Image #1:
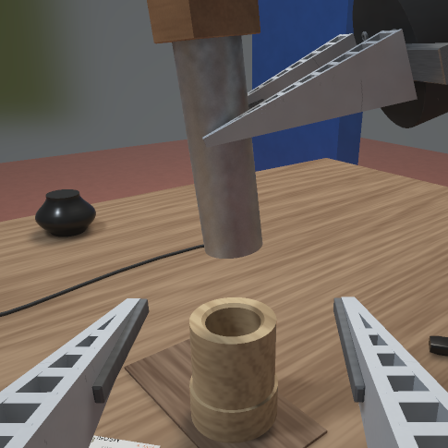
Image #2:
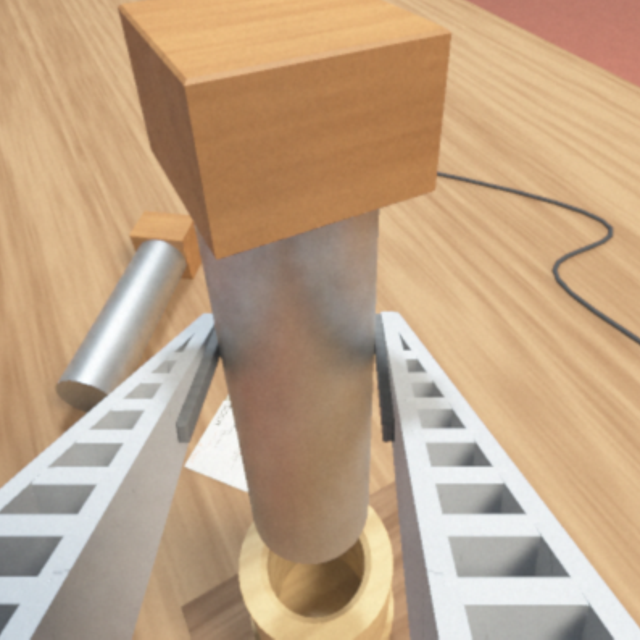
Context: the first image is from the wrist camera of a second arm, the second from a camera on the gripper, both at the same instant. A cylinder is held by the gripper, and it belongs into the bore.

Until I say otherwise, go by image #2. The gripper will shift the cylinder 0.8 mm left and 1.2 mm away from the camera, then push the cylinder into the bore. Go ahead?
No. Tilt the cylinder's top 6 degrees toward the camera, pivoting on its lower end. Then make that move, and guide it straight in.
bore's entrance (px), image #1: [233, 318]
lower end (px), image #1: [233, 246]
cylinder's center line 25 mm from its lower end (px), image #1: [228, 201]
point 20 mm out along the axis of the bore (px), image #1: [232, 287]
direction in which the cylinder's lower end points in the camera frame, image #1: [0.09, 0.91, 0.41]
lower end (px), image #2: [310, 504]
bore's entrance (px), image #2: [315, 559]
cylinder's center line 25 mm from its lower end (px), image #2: [306, 449]
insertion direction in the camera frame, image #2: [0.03, 0.72, 0.69]
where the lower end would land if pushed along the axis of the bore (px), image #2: [318, 562]
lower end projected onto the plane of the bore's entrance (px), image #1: [234, 317]
